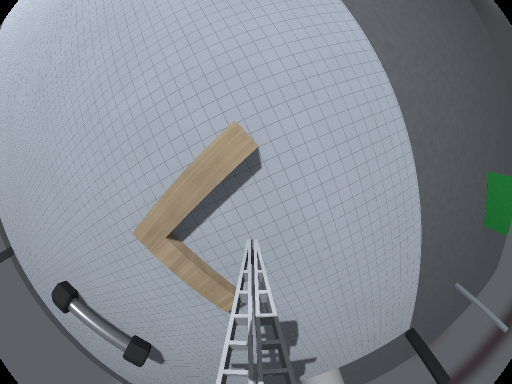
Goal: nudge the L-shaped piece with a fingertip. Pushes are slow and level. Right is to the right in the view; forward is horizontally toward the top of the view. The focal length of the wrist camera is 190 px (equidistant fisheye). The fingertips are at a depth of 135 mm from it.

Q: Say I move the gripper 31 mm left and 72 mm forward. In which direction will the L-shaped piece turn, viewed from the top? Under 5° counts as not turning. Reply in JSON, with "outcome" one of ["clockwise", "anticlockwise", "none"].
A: {"outcome": "anticlockwise"}

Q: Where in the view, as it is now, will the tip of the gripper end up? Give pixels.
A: (203, 143)

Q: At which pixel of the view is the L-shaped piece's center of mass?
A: (191, 232)

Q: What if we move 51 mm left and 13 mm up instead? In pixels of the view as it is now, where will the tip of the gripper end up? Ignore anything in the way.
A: (180, 251)

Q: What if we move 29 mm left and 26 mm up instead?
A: (205, 263)

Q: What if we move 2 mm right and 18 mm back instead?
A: (254, 263)
